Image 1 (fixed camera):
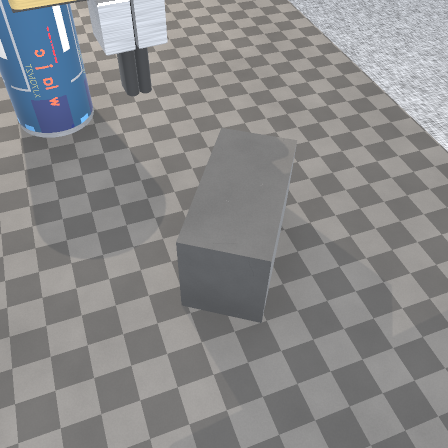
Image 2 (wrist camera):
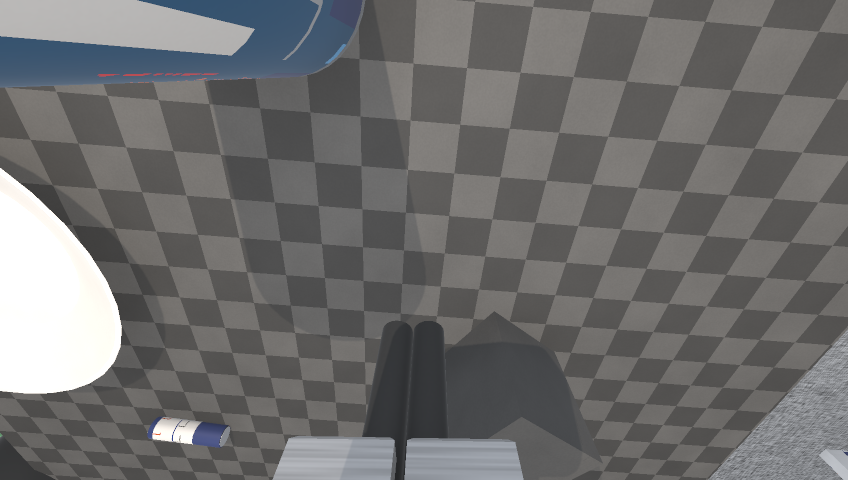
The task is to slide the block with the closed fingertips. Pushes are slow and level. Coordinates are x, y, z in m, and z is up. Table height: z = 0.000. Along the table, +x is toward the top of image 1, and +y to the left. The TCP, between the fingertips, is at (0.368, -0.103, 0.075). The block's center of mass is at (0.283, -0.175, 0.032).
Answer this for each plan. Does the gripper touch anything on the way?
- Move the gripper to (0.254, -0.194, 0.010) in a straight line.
Yes.
